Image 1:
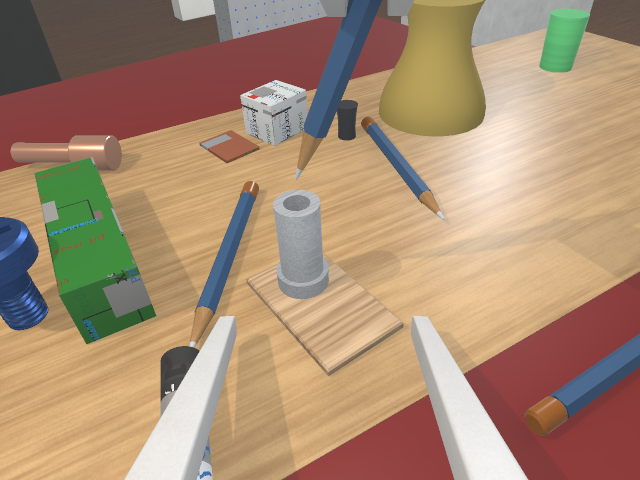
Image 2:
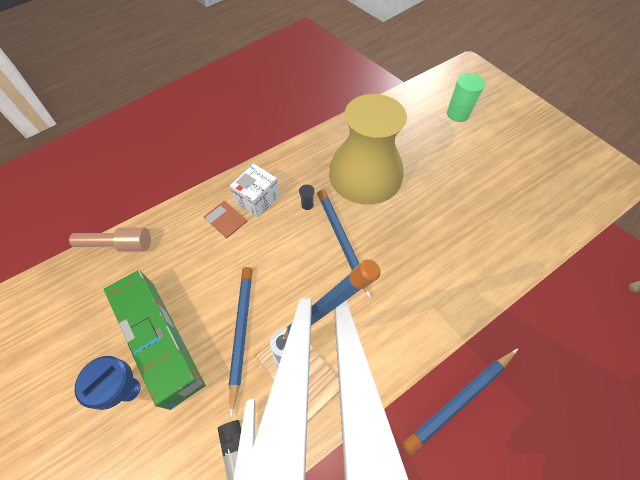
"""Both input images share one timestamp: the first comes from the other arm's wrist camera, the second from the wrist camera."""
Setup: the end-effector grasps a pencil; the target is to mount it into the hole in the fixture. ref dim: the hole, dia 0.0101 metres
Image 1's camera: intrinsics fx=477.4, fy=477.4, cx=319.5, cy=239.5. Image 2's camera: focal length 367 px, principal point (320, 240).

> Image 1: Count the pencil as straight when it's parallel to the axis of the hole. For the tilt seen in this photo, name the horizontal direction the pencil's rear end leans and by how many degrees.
Right, 21.5°
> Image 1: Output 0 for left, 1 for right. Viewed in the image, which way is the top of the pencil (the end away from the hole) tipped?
1
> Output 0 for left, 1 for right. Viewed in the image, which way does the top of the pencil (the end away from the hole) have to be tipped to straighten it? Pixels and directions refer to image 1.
0
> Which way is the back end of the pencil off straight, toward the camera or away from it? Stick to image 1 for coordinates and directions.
Toward the camera, by 4.7°.
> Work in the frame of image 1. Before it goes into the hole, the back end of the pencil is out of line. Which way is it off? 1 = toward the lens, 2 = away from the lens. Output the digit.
1
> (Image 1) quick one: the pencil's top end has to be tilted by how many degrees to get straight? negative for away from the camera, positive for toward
-4.7°
